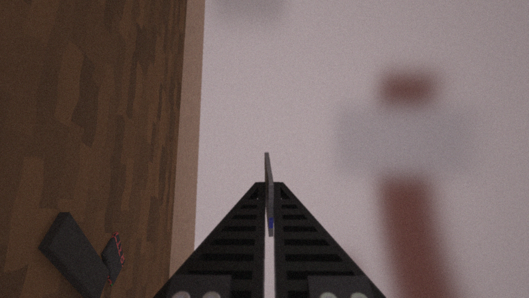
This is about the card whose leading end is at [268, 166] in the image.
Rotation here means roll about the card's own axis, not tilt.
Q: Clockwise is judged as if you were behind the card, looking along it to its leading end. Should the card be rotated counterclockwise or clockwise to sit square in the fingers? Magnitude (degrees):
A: 5 degrees counterclockwise
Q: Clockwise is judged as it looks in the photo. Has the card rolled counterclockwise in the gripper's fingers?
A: yes
